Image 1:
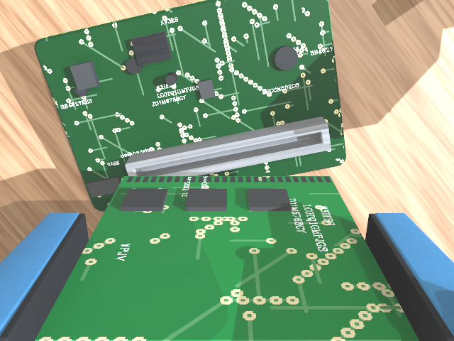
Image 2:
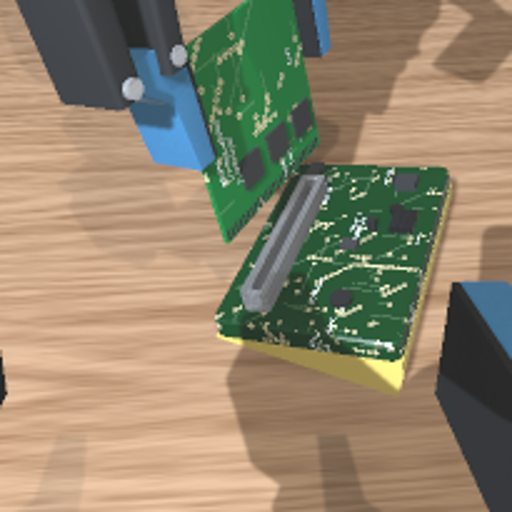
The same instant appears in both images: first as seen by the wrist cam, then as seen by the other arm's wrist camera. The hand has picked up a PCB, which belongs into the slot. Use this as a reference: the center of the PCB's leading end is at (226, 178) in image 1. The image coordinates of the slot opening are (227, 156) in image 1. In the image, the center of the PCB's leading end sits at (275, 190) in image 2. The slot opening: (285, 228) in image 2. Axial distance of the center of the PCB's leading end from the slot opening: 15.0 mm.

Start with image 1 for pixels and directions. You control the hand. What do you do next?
Roll the PCB 12° counterclockwise, as seen from its back end. Then slide it straight in.
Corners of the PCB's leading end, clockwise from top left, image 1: (126, 175), (327, 175), (326, 181), (127, 181)
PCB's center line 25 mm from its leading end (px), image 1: (226, 228)
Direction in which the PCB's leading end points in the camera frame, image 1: [0.00, -0.39, 0.92]
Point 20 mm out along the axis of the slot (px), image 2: (273, 176)
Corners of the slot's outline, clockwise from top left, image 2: (307, 178), (316, 178), (260, 288), (249, 287)
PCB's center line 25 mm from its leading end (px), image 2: (258, 118)
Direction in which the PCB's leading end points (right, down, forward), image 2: [0.25, 0.79, 0.57]
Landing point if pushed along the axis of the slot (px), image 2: (285, 228)
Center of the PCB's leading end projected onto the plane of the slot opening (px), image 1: (226, 157)
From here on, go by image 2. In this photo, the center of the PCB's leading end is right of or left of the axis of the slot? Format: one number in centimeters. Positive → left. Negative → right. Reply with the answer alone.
0.0
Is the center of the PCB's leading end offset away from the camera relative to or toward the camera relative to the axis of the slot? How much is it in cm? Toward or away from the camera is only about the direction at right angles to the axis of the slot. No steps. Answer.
0.0 cm
